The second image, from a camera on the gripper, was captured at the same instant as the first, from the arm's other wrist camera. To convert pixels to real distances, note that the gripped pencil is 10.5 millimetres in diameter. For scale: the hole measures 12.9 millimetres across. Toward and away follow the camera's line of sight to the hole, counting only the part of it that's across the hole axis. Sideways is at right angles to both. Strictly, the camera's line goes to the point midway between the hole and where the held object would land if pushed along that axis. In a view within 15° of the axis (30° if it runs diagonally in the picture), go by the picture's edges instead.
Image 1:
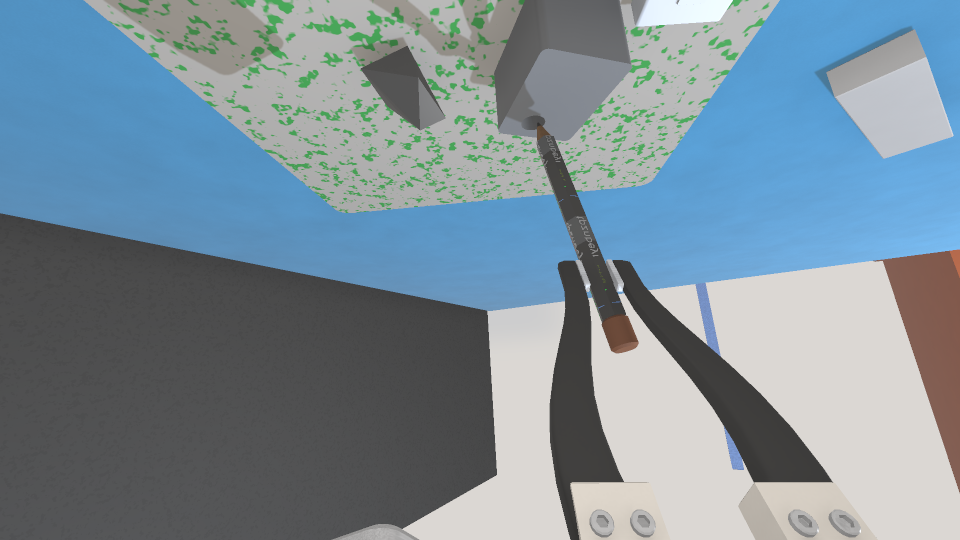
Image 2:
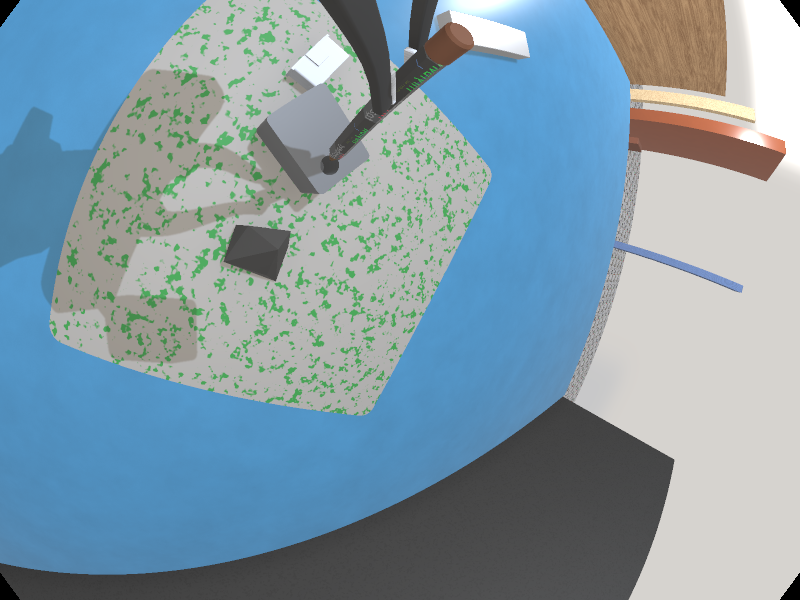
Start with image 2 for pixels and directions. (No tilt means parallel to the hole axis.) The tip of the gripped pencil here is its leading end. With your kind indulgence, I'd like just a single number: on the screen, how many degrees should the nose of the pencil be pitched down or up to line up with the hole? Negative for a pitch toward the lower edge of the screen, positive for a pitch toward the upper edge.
+16°
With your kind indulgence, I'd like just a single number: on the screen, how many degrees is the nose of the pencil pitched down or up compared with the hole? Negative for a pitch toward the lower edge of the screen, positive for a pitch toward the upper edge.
-16°
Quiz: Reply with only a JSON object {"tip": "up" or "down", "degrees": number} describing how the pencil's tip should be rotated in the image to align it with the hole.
{"tip": "up", "degrees": 16}
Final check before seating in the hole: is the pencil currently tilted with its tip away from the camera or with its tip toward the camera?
It is tilted with its tip 4° away from the camera.
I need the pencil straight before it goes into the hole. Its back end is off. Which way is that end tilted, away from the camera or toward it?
Toward the camera.
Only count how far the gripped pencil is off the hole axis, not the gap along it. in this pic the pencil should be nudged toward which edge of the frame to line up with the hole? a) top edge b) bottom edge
b
